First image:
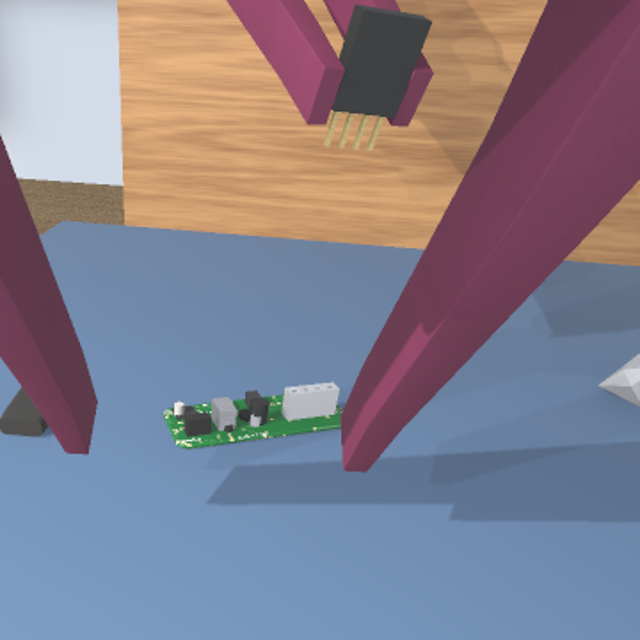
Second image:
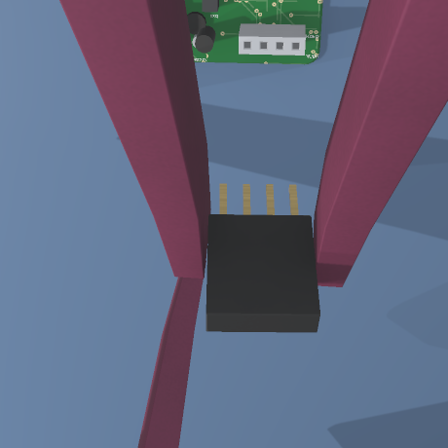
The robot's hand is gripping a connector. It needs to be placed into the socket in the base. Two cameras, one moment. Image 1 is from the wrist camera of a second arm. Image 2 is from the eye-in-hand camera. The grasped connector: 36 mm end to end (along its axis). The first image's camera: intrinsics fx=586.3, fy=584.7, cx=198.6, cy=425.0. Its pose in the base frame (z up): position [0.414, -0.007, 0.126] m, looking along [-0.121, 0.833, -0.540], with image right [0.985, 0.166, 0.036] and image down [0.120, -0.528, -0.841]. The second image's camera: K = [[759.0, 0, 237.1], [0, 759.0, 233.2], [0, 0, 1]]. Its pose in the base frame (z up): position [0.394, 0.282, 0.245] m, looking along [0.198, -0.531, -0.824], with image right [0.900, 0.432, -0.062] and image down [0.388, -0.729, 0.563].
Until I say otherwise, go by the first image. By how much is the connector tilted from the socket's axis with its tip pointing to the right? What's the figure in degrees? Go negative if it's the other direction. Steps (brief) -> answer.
Tip at (347, 147)
30 mm back along its center line: (385, 39)
If it were straight, that would be at (365, 34)
The difference has a component of 19.8 px to the right
At about 3.6 px/mm, that's 19.8 / 3.6 = 5.5 mm
Its rear end leans asin(5.5 / 30) = 11° that way, so its tip points to the left
=> -11
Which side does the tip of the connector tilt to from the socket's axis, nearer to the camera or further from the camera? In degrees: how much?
further, 11°
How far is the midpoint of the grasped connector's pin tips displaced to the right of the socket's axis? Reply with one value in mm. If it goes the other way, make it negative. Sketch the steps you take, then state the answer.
Tip at (347, 147), socket at (312, 388)
Gap along the axis ≈ 87.3 mm
Pushed straight in, it lands at (309, 387)
Its miss has a component of 2.6 px to the left
Scale that way ≈ 2.56 px/mm
Offset = 2.6 / 2.56 = 1.0 mm
=> -1.0
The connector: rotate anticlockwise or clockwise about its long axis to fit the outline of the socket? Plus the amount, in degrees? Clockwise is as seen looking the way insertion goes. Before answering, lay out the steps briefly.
Across its tip, its midline runs from (323, 145) to (371, 149)
Matched to the socket, that would run from (324, 145) to (370, 149)
So it's rolled about 2° clockwise
=> anticlockwise, 2°
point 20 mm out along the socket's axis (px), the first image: (319, 342)
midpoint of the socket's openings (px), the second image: (271, 45)
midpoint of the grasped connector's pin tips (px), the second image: (257, 186)
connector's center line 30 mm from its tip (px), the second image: (261, 297)
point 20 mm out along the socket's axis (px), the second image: (270, 70)
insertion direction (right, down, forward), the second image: [0.06, -0.56, 0.82]
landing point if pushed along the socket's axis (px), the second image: (268, 44)
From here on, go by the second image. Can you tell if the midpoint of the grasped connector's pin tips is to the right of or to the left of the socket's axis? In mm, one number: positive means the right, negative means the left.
-0.9
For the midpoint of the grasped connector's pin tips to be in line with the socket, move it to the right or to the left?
right
